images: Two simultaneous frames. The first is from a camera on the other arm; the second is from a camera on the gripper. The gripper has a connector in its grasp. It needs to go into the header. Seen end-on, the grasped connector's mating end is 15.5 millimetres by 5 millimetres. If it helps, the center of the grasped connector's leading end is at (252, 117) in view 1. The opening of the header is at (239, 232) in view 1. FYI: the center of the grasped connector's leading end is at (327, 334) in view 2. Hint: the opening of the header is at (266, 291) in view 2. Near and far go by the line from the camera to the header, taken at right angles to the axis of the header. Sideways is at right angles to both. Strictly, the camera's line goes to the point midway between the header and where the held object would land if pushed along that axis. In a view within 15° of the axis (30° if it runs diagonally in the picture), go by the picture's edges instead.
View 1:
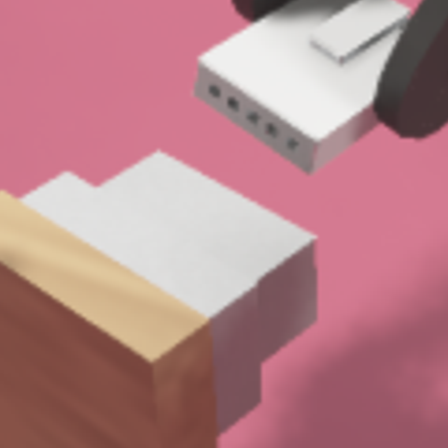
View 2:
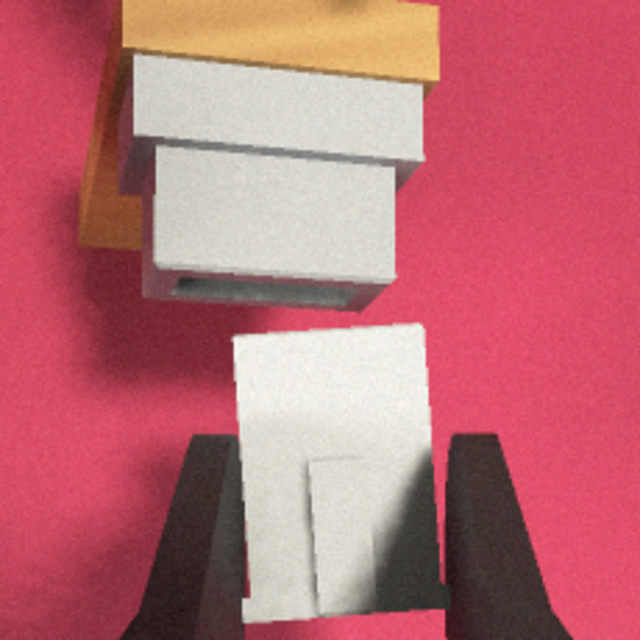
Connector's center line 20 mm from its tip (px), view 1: (369, 39)
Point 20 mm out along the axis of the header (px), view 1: (368, 144)
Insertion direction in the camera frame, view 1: [-0.65, 0.44, -0.62]
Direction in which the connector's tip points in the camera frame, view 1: [-0.59, 0.44, -0.68]
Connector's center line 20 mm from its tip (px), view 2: (344, 574)
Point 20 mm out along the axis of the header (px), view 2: (266, 515)
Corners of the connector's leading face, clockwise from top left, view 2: (232, 334), (423, 322), (418, 334), (236, 346)
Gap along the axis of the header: 6 mm
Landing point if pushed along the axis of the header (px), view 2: (327, 264)
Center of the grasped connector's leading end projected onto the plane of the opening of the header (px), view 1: (210, 143)
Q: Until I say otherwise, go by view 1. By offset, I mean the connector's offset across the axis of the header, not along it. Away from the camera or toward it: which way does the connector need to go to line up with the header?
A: away
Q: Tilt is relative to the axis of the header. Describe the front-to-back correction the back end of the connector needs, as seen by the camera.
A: Leaning toward the camera
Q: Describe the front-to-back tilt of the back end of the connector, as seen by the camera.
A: Leaning away from the camera
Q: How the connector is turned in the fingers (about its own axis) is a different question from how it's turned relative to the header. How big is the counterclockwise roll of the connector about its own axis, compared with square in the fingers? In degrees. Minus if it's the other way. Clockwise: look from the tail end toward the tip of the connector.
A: -1
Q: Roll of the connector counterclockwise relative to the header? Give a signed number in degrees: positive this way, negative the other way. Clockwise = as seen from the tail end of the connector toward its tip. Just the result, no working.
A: 13
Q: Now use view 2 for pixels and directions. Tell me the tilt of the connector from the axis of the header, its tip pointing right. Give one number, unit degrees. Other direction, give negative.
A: -4
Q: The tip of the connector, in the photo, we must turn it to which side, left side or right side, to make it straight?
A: right
